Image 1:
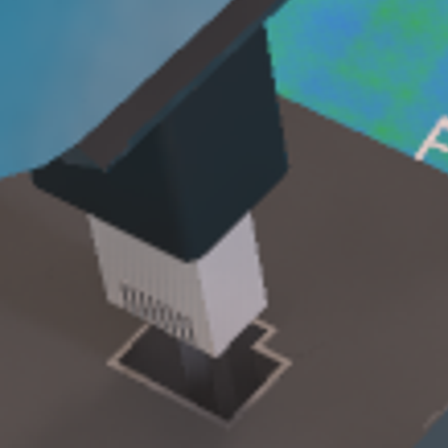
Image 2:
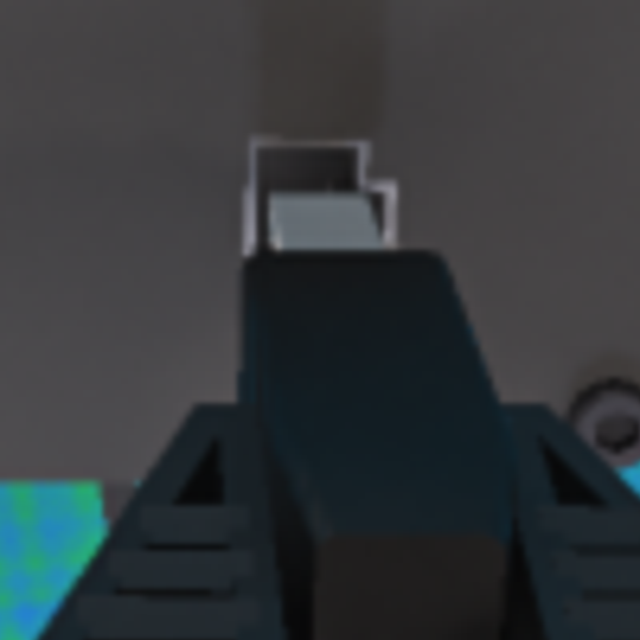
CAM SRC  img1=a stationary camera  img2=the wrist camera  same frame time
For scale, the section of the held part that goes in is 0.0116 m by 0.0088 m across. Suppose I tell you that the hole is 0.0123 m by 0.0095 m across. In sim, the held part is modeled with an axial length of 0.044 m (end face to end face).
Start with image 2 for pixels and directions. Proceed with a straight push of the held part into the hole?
Yes. It's lined up and straight, so slide it straight in.
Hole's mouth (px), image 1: (198, 362)
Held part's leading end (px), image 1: (187, 304)
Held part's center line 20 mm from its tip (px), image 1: (152, 133)
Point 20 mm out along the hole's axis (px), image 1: (164, 198)
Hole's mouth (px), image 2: (305, 226)
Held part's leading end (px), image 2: (315, 272)
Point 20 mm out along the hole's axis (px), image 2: (336, 354)
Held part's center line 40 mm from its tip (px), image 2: (394, 602)
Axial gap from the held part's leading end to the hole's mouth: 7 mm
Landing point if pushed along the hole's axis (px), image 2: (304, 228)
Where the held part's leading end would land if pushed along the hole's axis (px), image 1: (200, 363)
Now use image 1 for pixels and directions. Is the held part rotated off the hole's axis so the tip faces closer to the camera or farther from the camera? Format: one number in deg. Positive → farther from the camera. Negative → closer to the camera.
0
